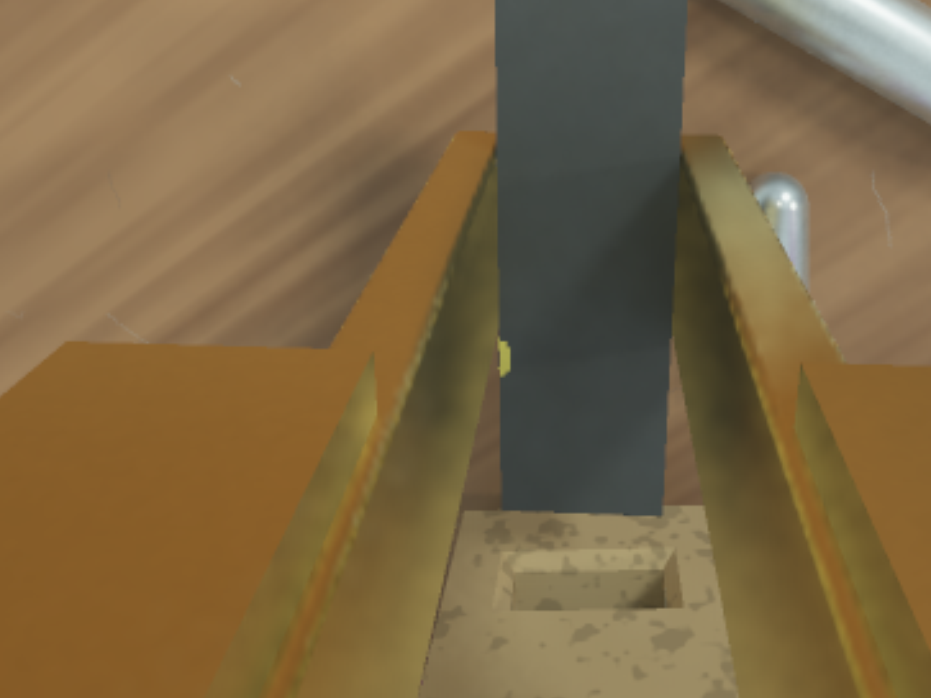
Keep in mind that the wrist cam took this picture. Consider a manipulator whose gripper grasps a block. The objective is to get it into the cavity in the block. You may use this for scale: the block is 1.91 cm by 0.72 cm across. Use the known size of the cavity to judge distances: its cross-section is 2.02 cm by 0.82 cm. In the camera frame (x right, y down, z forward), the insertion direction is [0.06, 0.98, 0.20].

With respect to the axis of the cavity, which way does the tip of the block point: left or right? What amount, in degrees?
4° left

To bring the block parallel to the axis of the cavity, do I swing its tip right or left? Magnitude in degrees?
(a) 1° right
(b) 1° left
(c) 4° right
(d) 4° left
c

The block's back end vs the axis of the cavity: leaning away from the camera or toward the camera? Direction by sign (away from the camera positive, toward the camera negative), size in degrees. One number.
-5

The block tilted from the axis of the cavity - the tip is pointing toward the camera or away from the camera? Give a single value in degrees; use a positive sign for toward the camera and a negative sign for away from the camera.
-5

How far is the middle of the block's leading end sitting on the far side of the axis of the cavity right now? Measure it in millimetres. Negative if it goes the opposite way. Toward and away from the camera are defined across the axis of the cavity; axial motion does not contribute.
-5.1

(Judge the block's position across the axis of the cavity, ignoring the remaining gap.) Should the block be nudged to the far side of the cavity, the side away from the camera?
Yes

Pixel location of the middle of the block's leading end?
(581, 495)

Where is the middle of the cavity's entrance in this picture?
(587, 578)

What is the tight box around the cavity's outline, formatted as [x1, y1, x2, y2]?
[508, 556, 667, 600]

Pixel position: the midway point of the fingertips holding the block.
(586, 215)

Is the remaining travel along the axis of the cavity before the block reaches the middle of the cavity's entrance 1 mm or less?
No

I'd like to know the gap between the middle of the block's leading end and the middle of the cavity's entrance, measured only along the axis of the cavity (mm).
15.3

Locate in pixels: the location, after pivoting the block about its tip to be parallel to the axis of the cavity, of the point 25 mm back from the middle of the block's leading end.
(570, 301)

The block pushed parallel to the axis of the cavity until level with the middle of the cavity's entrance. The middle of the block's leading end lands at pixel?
(588, 605)

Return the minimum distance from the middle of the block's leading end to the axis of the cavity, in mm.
5.1
